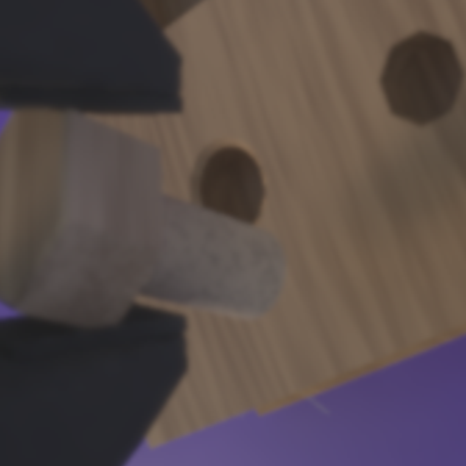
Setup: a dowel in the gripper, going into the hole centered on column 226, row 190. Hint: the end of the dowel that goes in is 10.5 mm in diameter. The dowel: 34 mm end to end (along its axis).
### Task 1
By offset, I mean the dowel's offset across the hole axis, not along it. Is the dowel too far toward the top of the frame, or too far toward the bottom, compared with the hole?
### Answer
Too far toward the bottom
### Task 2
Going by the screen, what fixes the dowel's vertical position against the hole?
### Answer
Bring it higher
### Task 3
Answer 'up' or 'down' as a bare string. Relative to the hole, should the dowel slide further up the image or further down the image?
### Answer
up
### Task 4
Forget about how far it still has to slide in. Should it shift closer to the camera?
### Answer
No
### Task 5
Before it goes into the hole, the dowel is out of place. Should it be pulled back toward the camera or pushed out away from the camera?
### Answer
Pushed out
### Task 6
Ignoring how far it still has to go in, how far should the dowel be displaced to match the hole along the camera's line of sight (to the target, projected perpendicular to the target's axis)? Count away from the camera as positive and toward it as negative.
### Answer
+10.5 mm
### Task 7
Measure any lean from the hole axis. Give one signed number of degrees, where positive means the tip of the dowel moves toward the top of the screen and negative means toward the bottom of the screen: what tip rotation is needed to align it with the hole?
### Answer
17
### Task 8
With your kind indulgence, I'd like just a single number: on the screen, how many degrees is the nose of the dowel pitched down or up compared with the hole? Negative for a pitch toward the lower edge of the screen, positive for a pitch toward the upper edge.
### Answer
-17°
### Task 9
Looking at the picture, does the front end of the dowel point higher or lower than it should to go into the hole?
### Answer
lower
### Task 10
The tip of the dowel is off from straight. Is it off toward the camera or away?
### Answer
toward
